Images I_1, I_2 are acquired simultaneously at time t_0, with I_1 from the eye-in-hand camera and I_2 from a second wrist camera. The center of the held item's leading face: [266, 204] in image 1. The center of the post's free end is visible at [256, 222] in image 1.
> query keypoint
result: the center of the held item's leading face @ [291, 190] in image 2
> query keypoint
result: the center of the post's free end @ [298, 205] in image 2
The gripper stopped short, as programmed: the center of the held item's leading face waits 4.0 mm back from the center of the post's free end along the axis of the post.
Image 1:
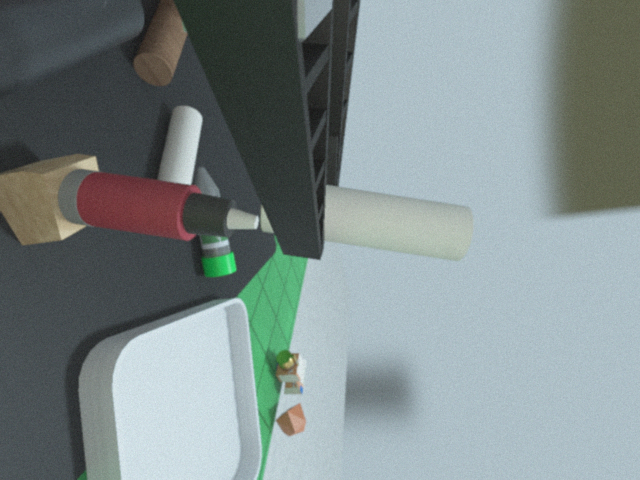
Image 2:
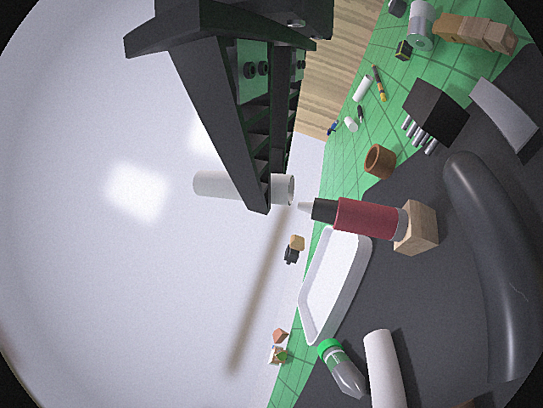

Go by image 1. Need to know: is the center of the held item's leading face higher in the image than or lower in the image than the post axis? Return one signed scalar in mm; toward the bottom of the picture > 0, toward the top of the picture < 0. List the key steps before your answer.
Leading end at [266, 204], post at [256, 222]
Gap along the axis ≈ 4.0 mm
Pushed straight on, it lands at [253, 202]
Its miss has a component of 19.7 px toward the top of the picture
Scale that way ≈ 3.34 px/mm
Offset = 19.7 / 3.34 = 5.9 mm
Answer: -5.9
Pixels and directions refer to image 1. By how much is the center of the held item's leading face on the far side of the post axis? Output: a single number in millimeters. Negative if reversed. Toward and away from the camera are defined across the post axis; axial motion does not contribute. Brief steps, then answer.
Image 1: leading end at [266, 204], post at [256, 222]
Image 2: leading end at [291, 190], post at [298, 205]
Let g be the gap along the axis, d the offset away from image 1's camera, and s the offset downward in image 1
s ≈ -5.9 mm
In image 1 it looks 2.1 mm out along the axis: 0.97 g + 0.26 d + 0.01 s = 2.1
In image 2 it looks -7.0 mm across the axis (down is positive): 1.0 d + 0.09 s = -7.0
Solving: g = 4.0 mm, d = -6.5 mm
Answer: -6.5
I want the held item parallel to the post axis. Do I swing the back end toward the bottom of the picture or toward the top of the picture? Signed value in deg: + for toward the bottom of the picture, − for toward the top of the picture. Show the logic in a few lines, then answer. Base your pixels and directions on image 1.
Leading end at [266, 204]
50 mm back along its center line: [437, 230]
If it were straight, that would be at [441, 228]
The difference has a component of 1.6 px toward the bottom of the picture
At about 3.54 px/mm, that's 1.6 / 3.54 = 0.5 mm
Its back end leans asin(0.5 / 50) = 1° that way, so its leading end points toward the top of the picture
Answer: -1
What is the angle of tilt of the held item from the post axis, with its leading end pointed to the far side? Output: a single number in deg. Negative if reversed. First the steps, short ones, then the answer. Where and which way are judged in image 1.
If it were straight, the held item would be seen about 76° from end-on
It's seen about 81° from end-on
Its back end leans 81 - 76 = 5° to the far side, so its leading end points to the near side
Answer: -5
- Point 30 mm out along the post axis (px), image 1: [352, 236]
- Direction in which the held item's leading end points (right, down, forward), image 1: [-0.99, -0.15, 0.00]
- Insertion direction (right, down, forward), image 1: [-0.99, -0.15, 0.08]
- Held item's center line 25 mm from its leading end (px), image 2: [246, 186]
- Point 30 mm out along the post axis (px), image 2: [247, 195]
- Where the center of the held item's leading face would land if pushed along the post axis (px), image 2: [299, 191]
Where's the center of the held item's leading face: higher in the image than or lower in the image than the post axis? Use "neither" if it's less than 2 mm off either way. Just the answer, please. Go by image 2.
Higher
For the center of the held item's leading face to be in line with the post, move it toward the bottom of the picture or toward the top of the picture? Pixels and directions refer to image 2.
Down
